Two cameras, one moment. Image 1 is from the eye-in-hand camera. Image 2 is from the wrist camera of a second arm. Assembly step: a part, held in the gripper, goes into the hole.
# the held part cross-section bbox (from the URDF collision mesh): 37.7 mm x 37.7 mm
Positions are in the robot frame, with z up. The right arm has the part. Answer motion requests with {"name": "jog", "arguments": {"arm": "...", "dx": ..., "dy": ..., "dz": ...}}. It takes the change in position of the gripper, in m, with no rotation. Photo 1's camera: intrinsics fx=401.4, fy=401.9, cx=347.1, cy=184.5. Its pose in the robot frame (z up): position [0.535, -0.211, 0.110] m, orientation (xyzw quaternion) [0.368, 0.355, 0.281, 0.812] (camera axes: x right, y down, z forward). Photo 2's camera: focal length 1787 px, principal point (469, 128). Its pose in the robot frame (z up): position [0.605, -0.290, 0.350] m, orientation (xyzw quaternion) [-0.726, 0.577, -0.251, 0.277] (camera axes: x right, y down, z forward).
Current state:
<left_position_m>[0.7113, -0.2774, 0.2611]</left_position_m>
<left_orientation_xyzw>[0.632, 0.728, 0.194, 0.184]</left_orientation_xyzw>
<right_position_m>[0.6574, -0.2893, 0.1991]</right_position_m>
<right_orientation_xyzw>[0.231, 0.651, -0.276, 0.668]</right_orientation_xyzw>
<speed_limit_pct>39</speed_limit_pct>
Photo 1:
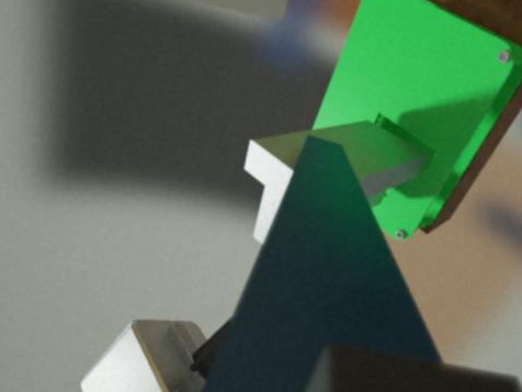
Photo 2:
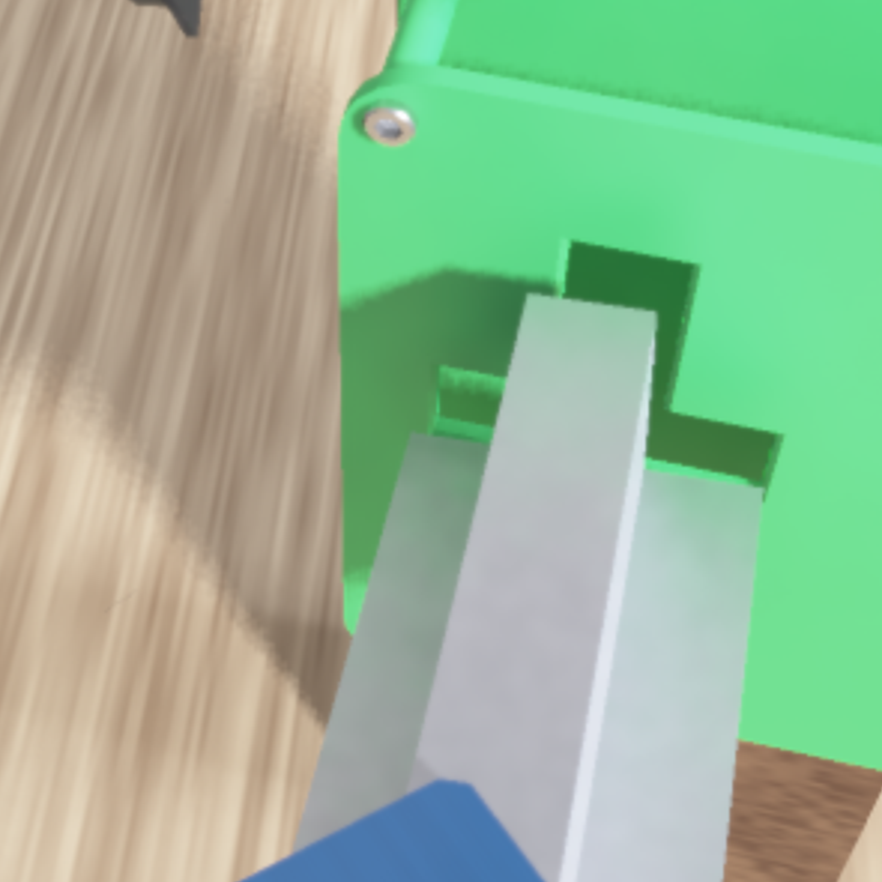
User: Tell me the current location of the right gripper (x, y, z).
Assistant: [0.6574, -0.2893, 0.1991]
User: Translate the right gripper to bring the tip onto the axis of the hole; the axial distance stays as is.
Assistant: {"name": "jog", "arguments": {"arm": "right", "dx": 0.0000, "dy": -0.0014, "dz": -0.0018}}
